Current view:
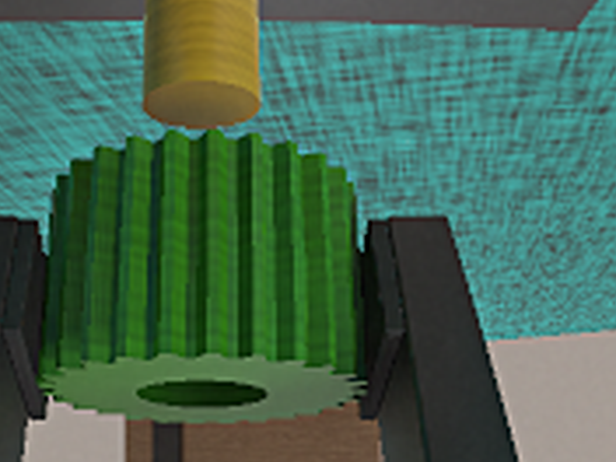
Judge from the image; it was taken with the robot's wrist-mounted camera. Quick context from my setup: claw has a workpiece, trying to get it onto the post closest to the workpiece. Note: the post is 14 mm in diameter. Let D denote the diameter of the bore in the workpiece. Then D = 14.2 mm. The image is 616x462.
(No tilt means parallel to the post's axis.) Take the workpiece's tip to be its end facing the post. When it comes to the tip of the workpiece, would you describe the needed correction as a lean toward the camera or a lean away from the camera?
Toward

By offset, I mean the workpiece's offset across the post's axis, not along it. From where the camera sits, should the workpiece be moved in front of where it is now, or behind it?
in front

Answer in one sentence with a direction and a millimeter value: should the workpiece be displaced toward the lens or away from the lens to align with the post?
It should be displaced 3.2 mm toward the lens.

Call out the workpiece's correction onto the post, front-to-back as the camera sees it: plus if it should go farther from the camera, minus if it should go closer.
-3.2 mm
